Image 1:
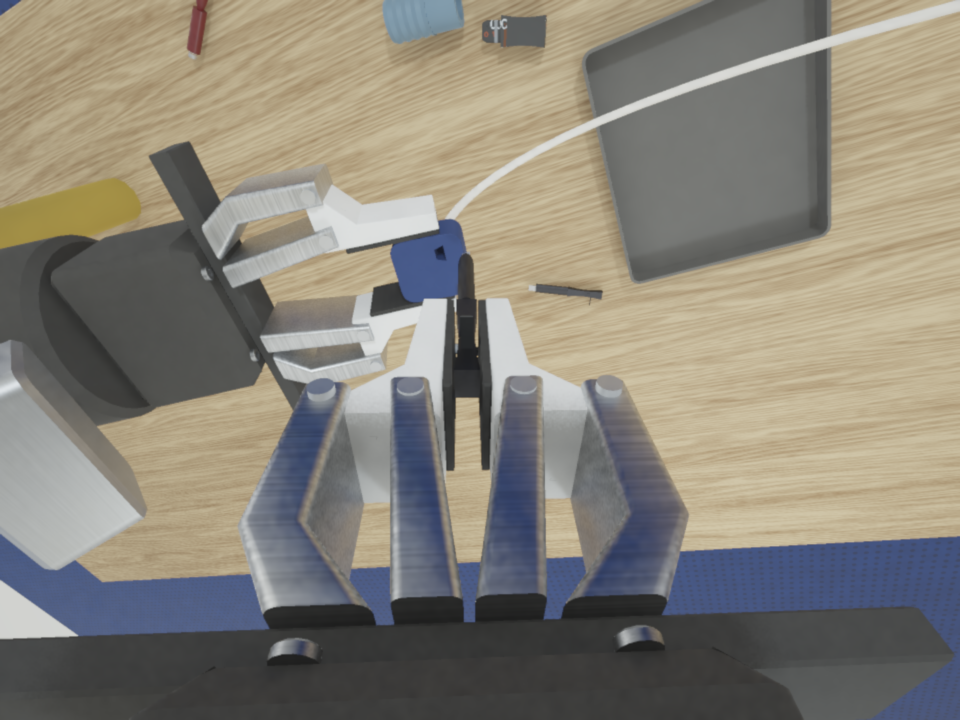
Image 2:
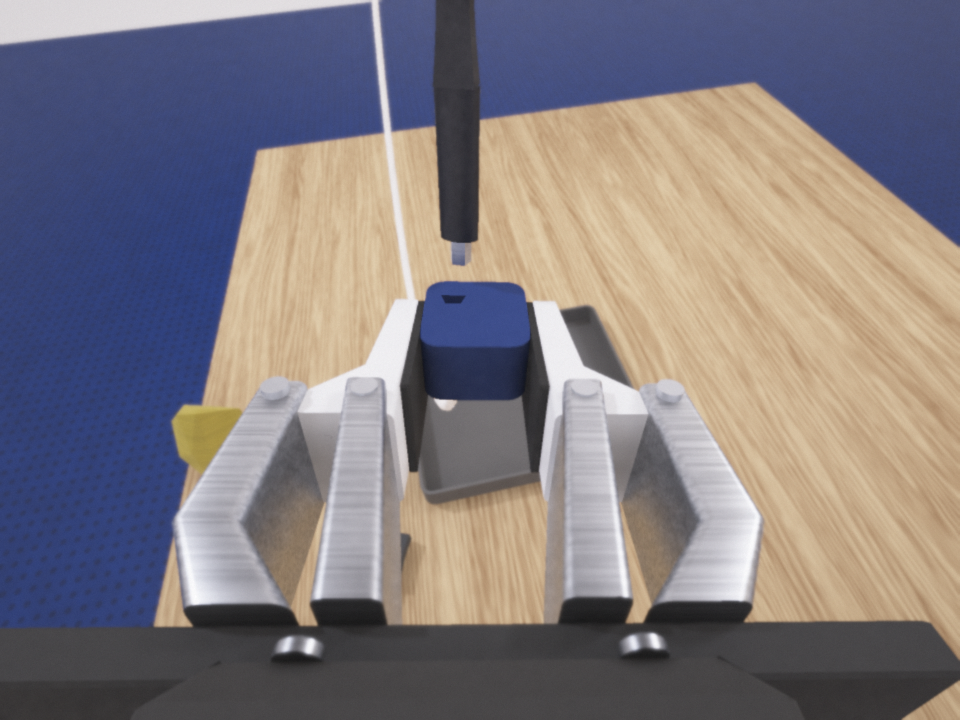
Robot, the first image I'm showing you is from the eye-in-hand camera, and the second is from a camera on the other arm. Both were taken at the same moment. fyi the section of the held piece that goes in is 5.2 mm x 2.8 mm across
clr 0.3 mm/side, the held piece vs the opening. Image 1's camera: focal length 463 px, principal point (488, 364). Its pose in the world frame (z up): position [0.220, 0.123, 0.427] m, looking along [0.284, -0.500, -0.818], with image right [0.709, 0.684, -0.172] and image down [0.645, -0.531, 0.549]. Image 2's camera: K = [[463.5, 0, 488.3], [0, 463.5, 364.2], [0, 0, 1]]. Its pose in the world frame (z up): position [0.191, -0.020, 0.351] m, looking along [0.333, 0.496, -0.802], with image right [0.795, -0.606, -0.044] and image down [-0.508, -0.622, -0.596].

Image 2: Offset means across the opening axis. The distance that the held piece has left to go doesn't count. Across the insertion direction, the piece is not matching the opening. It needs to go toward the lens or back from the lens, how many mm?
Toward the lens, 9.0 mm.

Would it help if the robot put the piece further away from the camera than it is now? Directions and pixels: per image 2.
No

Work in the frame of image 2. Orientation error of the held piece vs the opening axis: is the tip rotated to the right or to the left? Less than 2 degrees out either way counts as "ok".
ok

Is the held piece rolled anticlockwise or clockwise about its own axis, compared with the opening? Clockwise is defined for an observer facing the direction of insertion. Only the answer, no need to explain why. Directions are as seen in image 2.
Clockwise

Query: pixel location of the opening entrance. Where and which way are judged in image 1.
(440, 253)

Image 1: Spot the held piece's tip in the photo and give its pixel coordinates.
(466, 258)

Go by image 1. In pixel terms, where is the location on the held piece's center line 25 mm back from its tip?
(466, 290)

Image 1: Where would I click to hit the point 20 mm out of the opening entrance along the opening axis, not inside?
(437, 278)

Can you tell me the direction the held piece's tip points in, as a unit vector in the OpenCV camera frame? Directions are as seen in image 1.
[-0.04, -0.59, 0.81]

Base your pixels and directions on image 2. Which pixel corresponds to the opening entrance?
(453, 299)

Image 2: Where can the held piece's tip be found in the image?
(459, 262)

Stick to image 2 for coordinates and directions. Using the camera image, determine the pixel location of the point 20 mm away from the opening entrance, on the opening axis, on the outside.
(450, 218)

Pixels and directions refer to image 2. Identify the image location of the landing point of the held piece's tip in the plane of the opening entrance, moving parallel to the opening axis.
(460, 279)

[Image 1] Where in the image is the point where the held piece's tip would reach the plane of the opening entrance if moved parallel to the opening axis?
(465, 252)

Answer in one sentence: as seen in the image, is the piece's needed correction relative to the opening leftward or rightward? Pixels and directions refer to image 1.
Its needed correction is leftward.
